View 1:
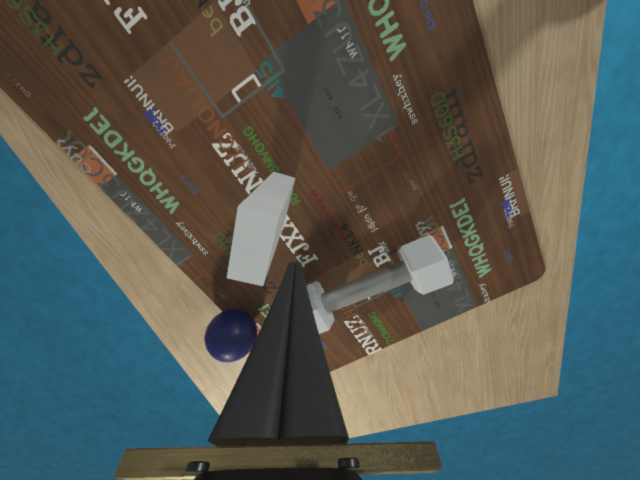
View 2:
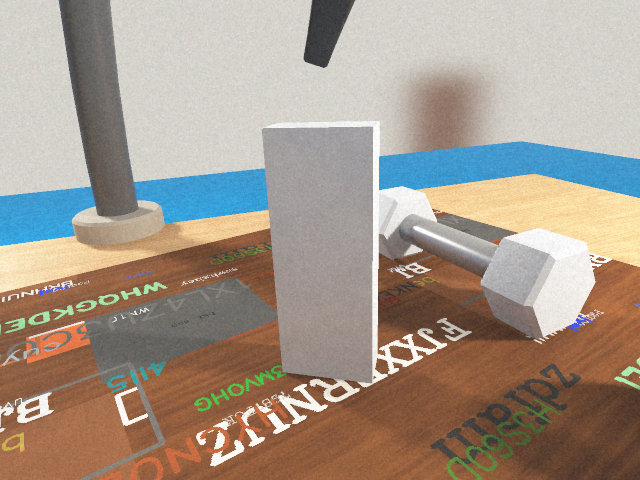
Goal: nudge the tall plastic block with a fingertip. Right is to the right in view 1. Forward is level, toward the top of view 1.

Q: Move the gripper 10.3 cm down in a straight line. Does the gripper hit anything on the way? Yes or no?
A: Yes
